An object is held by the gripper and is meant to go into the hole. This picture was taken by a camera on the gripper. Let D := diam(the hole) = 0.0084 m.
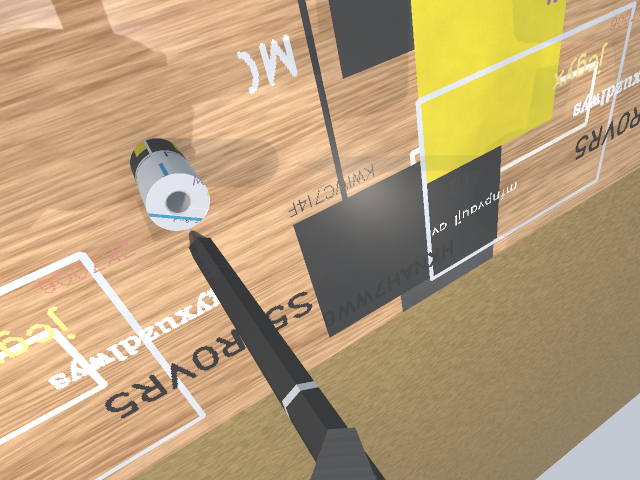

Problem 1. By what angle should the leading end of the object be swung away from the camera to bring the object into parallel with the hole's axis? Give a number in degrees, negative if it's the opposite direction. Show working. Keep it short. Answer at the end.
If it were straight, the object would be seen about 29° from end-on
It's seen about 29° from end-on
Its rear end leans 29 - 29 = 0°
Answer: 0
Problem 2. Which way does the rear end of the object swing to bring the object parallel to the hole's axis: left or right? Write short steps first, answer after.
Leading end at (189,229)
50 mm back along its center line: (248,318)
If it were straight, that would be at (239,324)
The difference has a component of 10.7 px right
At about 4.47 px/mm, that's 10.7 / 4.47 = 2.4 mm
Its rear end leans asin(2.4 / 50) = 3° that way, so its leading end points left
Answer: Left
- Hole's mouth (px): (179,202)
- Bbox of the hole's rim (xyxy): [166, 192, 190, 213]
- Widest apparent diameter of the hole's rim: 24 px
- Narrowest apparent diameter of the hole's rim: 21 px
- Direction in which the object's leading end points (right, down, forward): [-0.51, -0.43, 0.75]
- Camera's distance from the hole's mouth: 15.8 cm
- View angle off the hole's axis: 26 deg
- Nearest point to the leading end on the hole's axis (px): (192,228)
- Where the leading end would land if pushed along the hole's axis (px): (176,203)
